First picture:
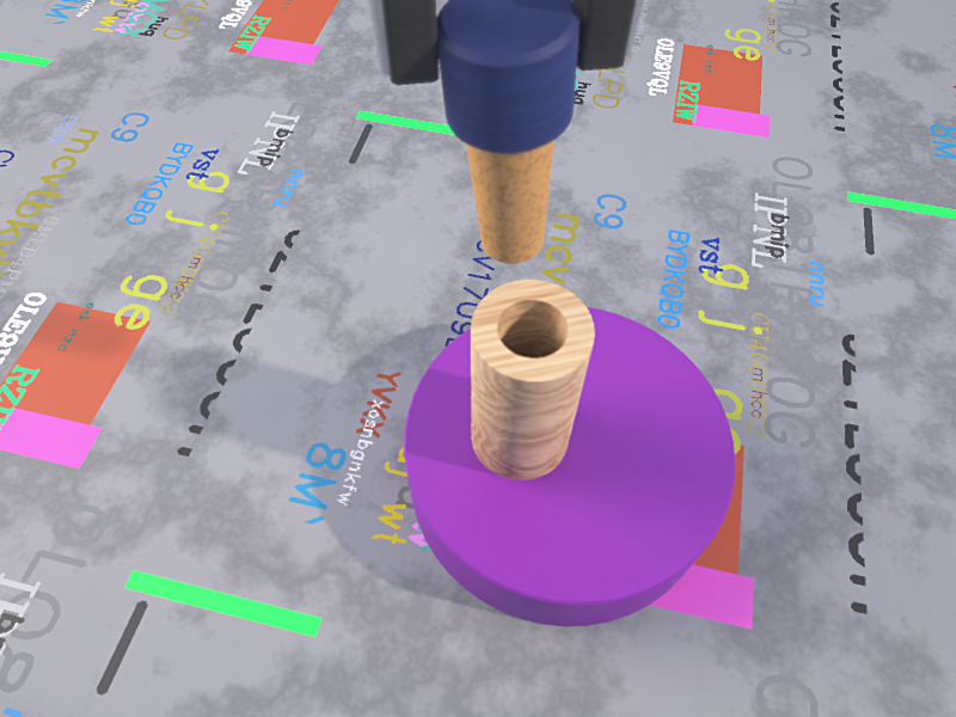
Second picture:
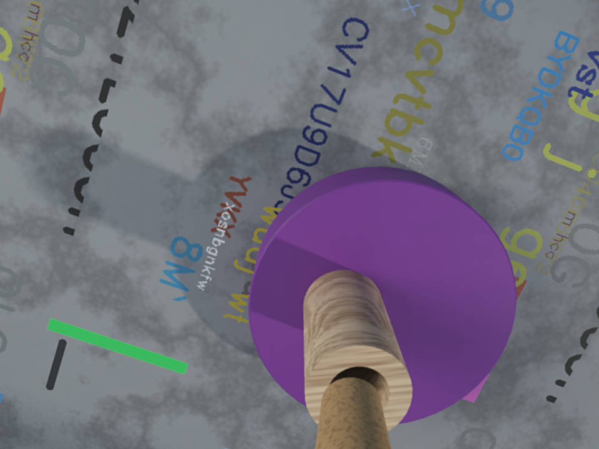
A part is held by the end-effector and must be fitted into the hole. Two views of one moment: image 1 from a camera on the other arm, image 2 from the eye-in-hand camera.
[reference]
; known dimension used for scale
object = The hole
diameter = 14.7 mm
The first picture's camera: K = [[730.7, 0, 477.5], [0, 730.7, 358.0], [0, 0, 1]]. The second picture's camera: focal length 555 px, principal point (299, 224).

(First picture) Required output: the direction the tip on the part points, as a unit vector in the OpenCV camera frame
[0.06, 0.53, 0.84]

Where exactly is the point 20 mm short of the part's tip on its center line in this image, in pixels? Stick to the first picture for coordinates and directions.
(510, 160)

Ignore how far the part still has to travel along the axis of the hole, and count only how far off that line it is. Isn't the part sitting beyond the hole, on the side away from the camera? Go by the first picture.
Yes

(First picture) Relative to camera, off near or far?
Far

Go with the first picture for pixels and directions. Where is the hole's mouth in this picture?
(532, 328)

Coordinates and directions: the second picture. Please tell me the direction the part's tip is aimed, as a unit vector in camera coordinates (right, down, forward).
[0.06, -0.27, 0.96]

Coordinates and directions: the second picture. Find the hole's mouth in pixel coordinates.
(358, 394)

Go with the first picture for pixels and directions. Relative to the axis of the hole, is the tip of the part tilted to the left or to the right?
right

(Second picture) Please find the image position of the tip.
(351, 403)

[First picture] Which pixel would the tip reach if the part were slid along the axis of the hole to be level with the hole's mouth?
(508, 295)

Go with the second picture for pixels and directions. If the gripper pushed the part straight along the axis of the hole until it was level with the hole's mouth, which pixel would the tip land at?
(344, 359)

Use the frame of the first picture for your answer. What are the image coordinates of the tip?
(512, 239)

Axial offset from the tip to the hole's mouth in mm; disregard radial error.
17.4 mm

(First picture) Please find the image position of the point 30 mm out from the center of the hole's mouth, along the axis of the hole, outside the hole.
(544, 228)

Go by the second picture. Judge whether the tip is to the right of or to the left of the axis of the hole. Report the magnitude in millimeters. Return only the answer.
2.0 mm left

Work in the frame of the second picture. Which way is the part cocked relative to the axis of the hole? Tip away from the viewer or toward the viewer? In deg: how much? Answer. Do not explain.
0.9° away
